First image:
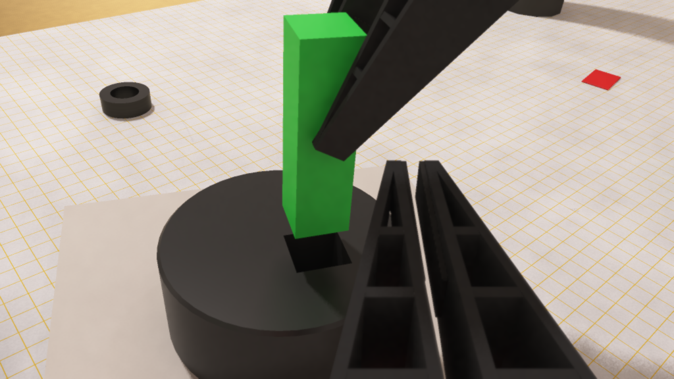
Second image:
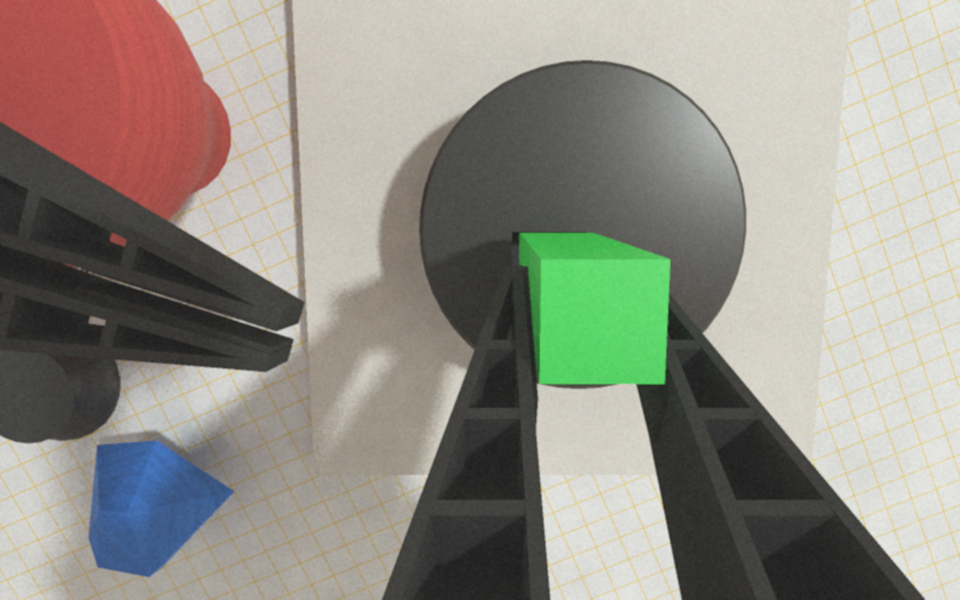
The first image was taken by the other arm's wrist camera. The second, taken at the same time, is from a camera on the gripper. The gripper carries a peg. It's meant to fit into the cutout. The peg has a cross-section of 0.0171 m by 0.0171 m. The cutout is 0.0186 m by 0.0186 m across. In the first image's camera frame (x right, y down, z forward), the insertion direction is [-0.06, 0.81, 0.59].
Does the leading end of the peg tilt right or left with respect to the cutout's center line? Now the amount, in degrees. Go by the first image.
0°
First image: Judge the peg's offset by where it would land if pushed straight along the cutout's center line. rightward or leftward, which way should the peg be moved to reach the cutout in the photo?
rightward
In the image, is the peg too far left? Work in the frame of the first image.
Yes
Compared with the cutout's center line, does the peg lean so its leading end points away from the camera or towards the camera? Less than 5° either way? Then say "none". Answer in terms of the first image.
none
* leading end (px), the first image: (314, 217)
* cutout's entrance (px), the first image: (316, 249)
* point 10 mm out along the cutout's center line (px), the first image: (318, 225)
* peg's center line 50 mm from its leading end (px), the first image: (321, 71)
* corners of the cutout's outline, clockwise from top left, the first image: (283, 235), (335, 227), (352, 263), (296, 273)
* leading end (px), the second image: (556, 269)
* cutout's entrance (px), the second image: (548, 268)
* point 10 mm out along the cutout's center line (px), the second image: (552, 273)
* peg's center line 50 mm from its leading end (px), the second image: (589, 306)
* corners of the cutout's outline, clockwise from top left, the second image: (512, 231), (585, 231), (584, 304), (511, 304)
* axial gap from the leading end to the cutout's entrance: 13 mm
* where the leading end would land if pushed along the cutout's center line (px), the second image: (550, 264)
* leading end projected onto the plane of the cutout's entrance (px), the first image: (313, 248)
